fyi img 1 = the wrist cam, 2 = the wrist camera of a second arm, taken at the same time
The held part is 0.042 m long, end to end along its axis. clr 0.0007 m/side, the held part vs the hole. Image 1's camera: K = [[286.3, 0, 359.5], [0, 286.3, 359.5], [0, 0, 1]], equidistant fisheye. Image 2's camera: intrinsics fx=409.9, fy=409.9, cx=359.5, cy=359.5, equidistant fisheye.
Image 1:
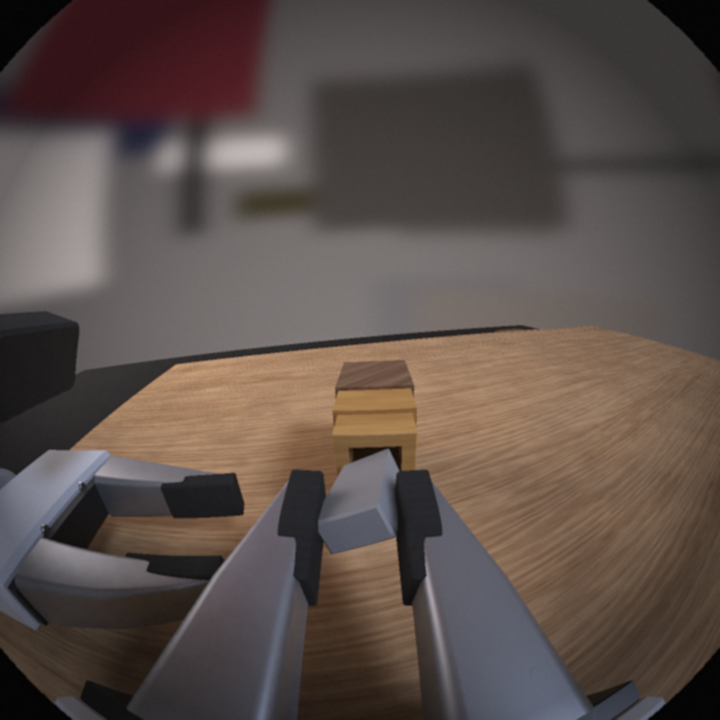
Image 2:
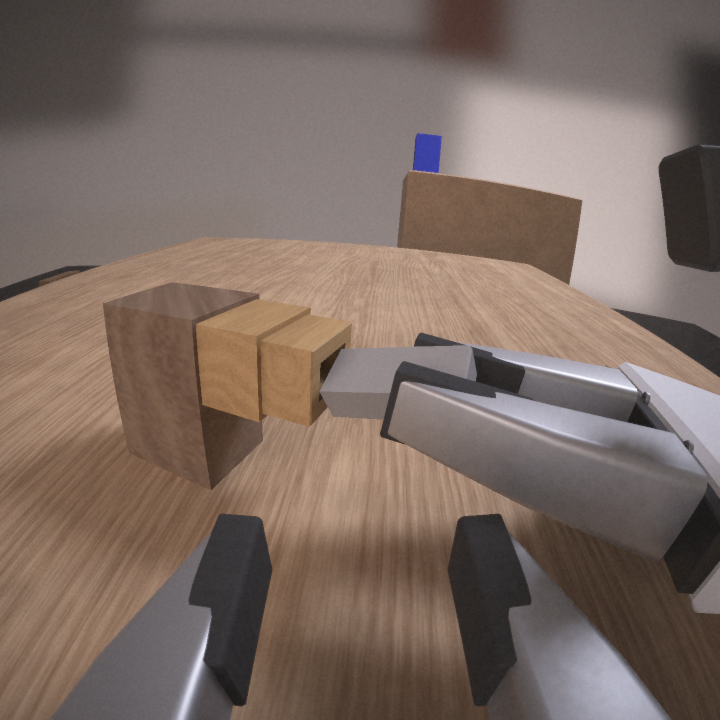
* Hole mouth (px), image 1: (375, 460)
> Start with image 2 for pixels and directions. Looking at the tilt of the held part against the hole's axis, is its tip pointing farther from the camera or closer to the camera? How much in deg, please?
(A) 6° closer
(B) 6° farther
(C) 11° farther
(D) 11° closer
C
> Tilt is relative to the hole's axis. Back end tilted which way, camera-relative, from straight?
Toward the camera.
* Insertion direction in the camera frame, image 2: [-0.94, -0.19, 0.28]
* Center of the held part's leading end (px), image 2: (335, 382)
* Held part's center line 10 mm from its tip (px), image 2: (364, 382)
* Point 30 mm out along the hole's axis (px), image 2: (428, 391)
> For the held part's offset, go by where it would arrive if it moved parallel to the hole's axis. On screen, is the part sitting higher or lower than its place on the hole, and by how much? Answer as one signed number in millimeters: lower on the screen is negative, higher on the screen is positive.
-3 mm
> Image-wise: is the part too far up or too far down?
Too far down
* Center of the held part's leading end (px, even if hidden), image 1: (372, 469)
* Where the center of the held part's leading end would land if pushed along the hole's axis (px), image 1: (372, 467)
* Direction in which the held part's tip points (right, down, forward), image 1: [0.15, -0.02, 0.99]
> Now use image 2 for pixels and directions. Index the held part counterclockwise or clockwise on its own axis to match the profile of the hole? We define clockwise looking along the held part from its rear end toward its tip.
Clockwise
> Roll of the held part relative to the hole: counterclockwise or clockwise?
Counterclockwise
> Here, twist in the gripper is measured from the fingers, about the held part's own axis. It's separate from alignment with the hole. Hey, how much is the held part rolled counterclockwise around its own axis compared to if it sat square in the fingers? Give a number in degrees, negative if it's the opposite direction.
+25
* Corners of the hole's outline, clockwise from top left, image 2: (320, 363), (345, 342), (343, 377), (319, 402)
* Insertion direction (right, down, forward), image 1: [0.05, -0.26, 0.96]
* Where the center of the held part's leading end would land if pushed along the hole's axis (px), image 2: (330, 381)
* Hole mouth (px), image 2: (332, 371)
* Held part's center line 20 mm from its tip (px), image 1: (365, 493)
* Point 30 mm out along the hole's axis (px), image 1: (375, 518)
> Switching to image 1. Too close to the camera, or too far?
Too far.
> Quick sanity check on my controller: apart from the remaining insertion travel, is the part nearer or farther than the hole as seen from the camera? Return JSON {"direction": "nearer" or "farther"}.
{"direction": "farther"}
